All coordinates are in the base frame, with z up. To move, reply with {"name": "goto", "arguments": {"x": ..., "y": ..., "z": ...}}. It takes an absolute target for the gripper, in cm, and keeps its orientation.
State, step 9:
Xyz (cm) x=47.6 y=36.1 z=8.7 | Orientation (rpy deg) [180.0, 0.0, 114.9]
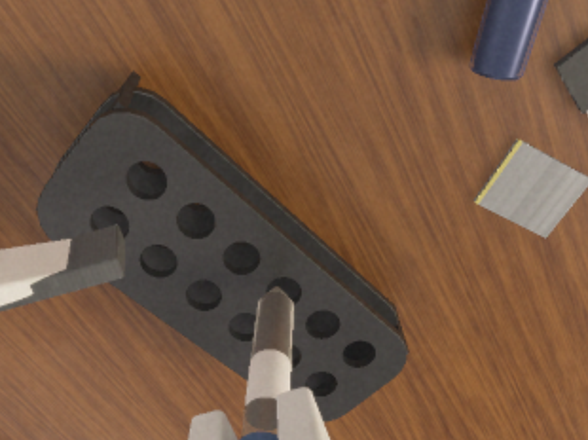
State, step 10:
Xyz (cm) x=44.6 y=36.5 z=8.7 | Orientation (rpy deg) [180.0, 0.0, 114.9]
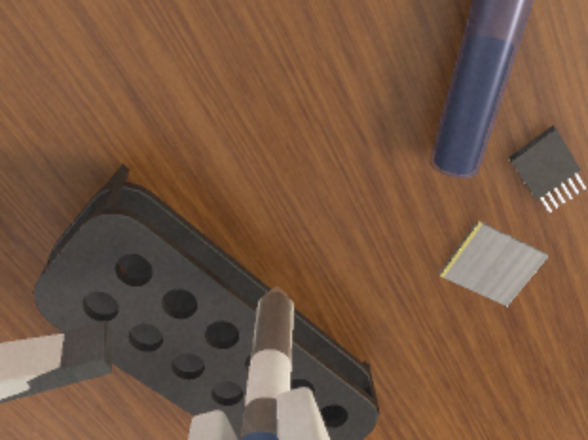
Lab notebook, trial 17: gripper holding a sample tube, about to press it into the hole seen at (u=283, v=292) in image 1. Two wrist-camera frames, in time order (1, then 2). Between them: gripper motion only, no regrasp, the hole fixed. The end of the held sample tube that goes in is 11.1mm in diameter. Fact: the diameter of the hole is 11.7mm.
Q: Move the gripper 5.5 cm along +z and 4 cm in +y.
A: {"name": "goto", "arguments": {"x": 44.6, "y": 40.5, "z": 14.2}}
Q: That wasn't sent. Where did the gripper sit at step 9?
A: x=47.6 y=36.1 z=8.7
